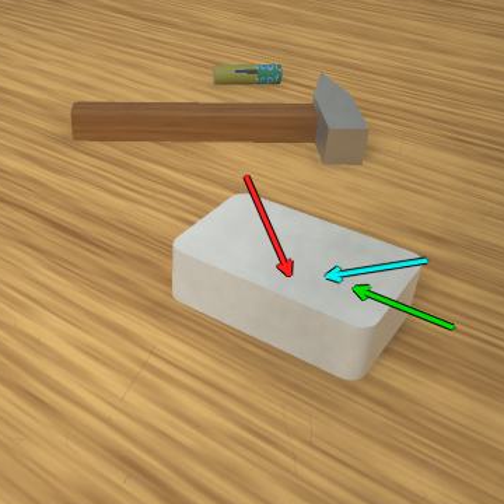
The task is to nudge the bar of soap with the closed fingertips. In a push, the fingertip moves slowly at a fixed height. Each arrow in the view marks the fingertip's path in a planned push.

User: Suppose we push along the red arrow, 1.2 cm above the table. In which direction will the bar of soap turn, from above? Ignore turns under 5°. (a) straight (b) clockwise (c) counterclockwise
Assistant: c
